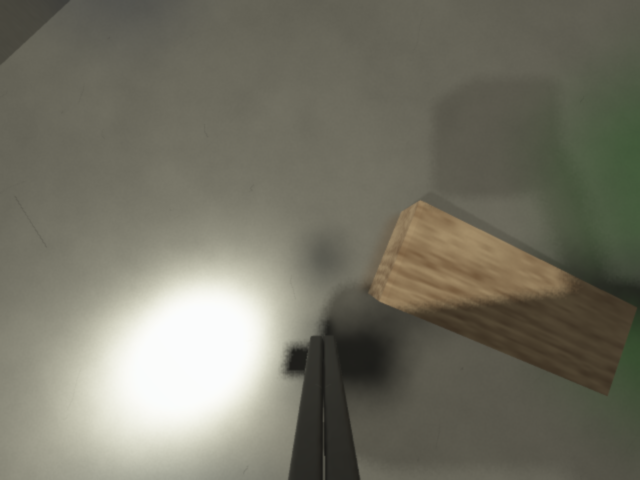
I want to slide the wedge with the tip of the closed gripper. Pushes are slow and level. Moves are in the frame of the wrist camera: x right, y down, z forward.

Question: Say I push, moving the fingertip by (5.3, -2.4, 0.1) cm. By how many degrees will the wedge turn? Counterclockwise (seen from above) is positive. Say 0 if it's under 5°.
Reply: -19
